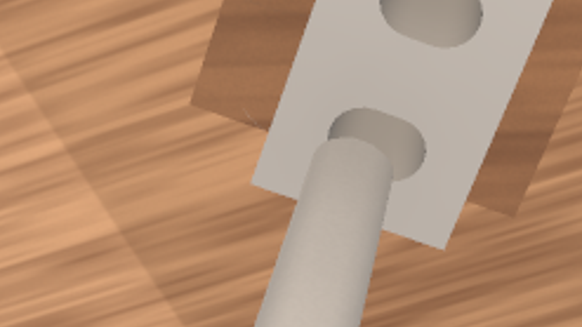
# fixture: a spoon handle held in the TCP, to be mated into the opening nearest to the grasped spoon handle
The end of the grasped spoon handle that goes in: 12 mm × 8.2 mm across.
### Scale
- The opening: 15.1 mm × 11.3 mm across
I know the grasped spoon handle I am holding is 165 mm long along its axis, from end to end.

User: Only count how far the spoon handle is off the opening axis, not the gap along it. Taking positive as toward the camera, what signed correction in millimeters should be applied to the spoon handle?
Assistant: -1 mm

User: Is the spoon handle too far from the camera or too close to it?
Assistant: Too close to the camera, by 1 mm.

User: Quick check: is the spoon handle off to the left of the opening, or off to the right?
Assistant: It's off to the left.
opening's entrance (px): (376, 145)
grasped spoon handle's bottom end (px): (356, 154)
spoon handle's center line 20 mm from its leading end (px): (335, 228)
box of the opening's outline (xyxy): [328, 107, 425, 181]
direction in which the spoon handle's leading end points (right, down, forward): [0.03, -0.40, 0.92]
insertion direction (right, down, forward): [0.03, -0.40, 0.92]
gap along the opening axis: 6 mm
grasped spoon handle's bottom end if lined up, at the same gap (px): (371, 164)
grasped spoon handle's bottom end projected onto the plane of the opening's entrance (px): (362, 135)
